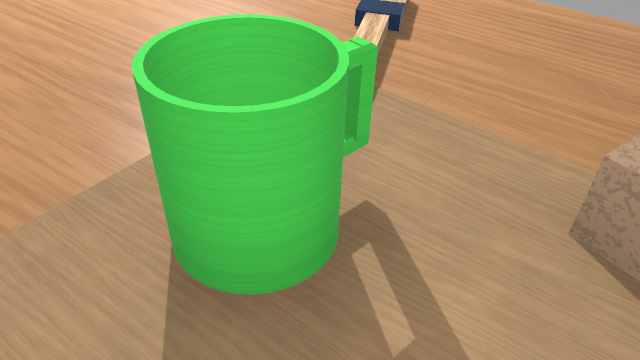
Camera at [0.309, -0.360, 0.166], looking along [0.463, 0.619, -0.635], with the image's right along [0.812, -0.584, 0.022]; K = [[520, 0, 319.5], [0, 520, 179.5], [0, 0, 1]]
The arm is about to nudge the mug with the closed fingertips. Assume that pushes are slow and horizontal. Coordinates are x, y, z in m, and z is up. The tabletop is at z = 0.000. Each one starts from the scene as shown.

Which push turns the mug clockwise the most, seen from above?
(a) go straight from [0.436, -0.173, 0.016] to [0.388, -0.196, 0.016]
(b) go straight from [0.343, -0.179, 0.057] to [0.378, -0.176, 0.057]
(b)

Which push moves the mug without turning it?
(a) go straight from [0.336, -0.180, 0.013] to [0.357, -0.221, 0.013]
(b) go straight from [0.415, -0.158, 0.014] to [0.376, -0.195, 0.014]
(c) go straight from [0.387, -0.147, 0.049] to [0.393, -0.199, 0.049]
(c)

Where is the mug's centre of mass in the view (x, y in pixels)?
[263, 158]
